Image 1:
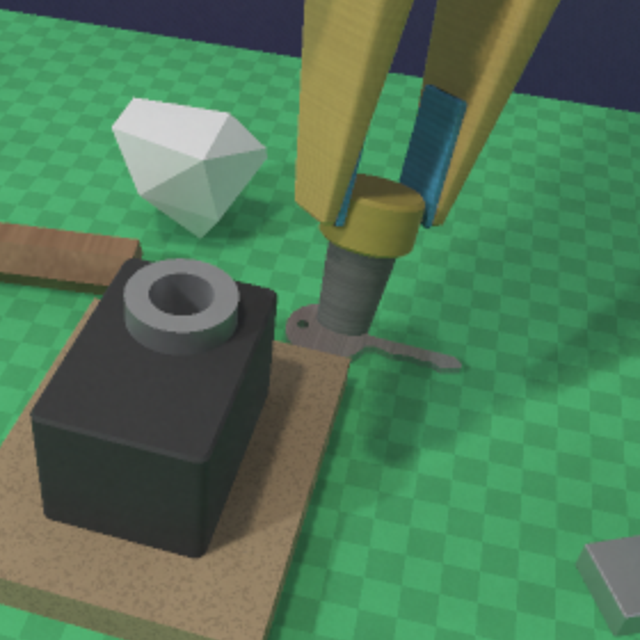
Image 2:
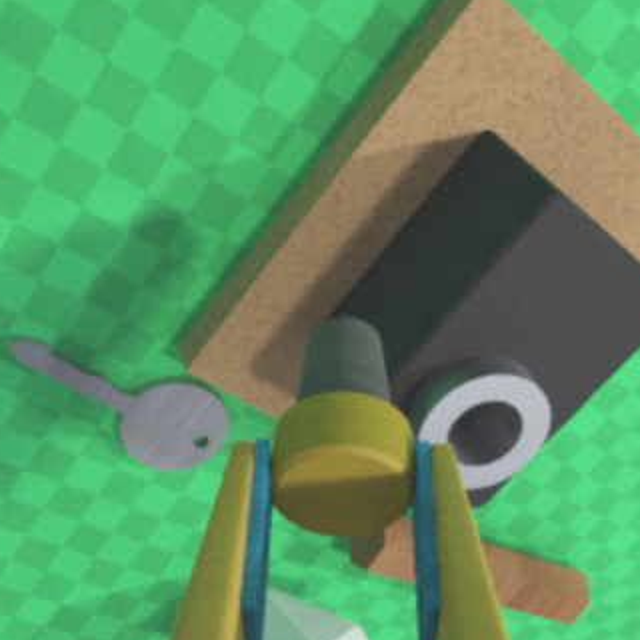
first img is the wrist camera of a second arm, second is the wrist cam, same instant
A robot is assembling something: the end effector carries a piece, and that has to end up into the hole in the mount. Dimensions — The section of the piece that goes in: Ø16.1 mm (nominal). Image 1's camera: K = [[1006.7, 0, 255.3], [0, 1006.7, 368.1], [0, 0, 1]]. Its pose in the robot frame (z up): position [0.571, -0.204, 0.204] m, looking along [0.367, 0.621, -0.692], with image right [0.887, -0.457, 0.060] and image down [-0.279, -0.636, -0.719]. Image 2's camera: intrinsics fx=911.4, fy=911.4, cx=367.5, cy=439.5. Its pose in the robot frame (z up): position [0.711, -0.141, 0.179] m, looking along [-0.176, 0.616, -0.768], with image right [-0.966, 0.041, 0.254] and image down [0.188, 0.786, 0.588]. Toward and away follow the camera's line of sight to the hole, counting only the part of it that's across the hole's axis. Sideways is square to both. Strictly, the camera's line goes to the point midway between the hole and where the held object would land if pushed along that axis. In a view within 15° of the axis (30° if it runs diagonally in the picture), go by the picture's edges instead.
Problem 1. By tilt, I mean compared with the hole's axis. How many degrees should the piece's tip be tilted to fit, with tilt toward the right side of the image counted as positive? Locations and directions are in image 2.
-17°

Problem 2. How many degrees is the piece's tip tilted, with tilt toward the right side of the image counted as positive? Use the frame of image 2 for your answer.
17°

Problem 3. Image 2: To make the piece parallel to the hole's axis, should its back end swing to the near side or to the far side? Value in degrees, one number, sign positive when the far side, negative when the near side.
-4

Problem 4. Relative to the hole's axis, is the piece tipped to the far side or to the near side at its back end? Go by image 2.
far side

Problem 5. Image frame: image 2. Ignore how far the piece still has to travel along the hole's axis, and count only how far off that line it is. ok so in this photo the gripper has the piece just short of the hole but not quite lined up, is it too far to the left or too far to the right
too far to the left

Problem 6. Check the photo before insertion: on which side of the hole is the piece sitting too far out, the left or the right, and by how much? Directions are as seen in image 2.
The left, 15.5 mm

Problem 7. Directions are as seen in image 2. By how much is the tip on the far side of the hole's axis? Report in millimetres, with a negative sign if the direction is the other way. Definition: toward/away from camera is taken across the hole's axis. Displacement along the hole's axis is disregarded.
-39.1

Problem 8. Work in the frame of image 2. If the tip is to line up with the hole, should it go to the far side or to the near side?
far side

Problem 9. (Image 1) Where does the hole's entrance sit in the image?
[181, 294]

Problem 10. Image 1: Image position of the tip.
[342, 323]

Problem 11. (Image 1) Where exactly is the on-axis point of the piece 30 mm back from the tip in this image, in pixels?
[373, 207]

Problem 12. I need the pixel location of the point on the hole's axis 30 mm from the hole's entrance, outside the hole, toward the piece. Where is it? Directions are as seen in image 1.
[182, 195]

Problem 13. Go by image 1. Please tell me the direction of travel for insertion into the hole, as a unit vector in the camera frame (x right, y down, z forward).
[-0.06, 0.72, 0.69]

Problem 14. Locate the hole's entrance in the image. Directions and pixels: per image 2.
[485, 434]

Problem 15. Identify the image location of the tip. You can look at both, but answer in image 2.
[344, 345]

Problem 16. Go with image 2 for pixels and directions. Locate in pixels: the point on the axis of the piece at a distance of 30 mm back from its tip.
[342, 475]

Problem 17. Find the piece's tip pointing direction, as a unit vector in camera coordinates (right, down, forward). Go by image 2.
[-0.01, -0.75, 0.67]

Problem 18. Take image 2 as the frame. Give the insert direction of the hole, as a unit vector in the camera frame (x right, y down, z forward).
[-0.25, -0.59, 0.77]

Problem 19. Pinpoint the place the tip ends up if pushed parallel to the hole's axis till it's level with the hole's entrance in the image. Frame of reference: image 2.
[338, 333]

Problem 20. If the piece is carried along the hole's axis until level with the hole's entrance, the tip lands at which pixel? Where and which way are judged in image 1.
[340, 336]
